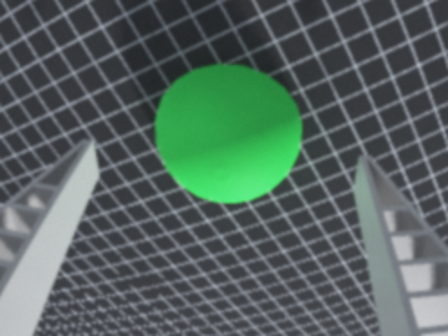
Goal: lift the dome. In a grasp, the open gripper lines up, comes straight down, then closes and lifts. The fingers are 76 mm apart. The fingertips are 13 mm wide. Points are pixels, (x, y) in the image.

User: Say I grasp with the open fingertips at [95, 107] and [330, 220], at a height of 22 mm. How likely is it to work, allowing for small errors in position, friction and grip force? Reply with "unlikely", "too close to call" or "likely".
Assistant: unlikely
